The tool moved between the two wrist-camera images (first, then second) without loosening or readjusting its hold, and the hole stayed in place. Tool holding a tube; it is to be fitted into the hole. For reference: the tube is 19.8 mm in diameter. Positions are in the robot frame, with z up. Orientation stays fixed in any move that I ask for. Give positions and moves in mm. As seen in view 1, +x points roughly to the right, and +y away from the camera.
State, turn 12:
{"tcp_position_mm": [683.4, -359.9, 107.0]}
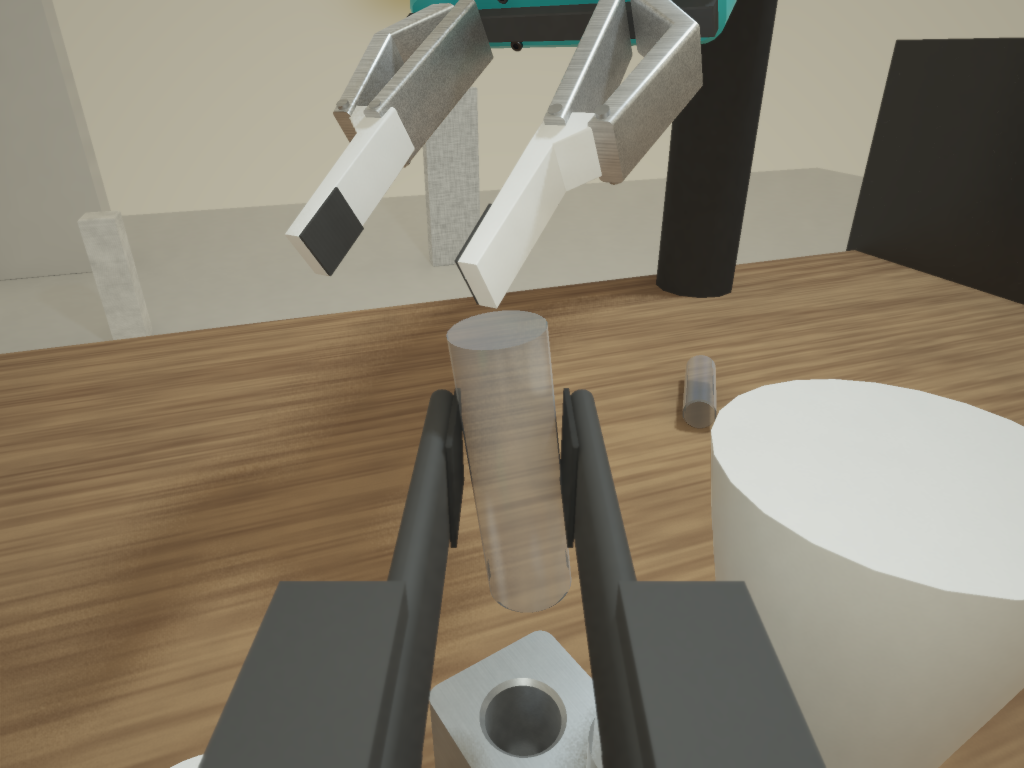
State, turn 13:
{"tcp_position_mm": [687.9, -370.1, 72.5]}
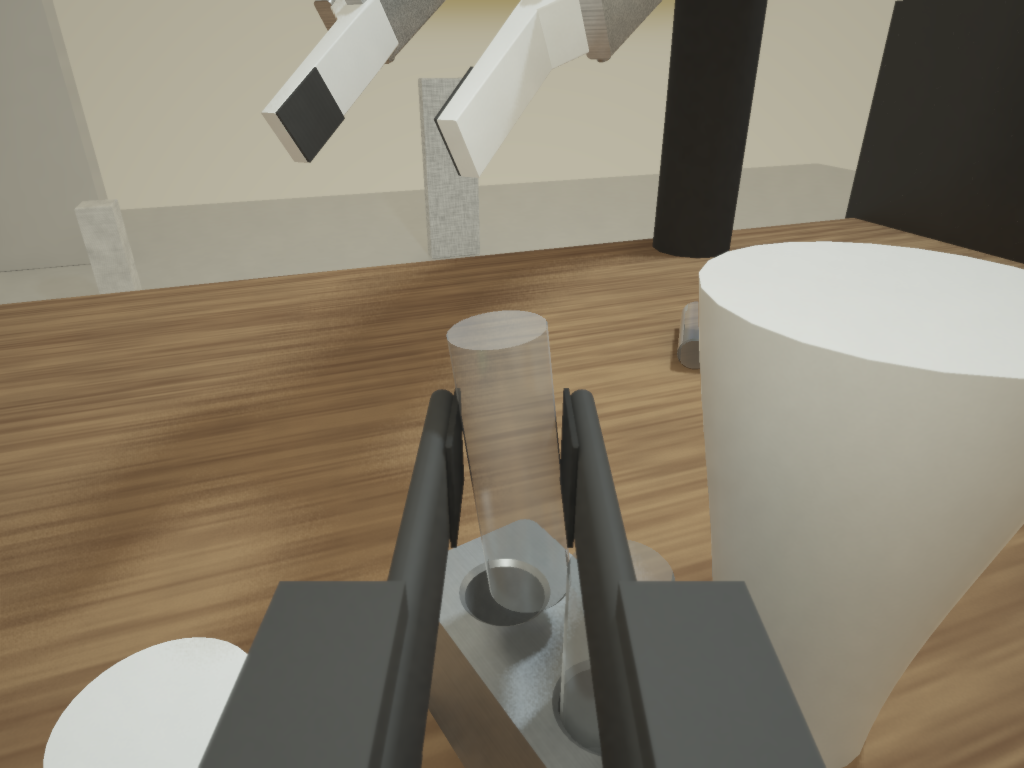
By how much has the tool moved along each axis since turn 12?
[4.5, -10.2, -34.5]
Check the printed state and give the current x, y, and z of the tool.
[687.9, -370.1, 72.5]
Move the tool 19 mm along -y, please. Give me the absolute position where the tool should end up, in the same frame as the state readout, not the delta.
[687.9, -389.1, 72.5]
